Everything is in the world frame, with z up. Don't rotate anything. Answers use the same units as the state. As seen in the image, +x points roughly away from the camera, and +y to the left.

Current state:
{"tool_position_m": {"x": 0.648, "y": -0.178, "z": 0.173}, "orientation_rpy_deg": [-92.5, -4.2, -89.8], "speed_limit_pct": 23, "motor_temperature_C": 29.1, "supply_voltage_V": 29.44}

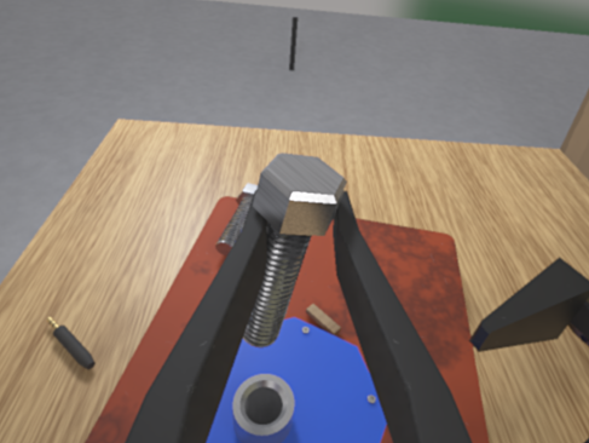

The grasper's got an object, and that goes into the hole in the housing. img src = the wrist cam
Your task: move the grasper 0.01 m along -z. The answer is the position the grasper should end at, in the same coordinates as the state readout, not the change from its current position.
{"x": 0.648, "y": -0.178, "z": 0.163}

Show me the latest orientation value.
[-92.5, -4.2, -89.8]
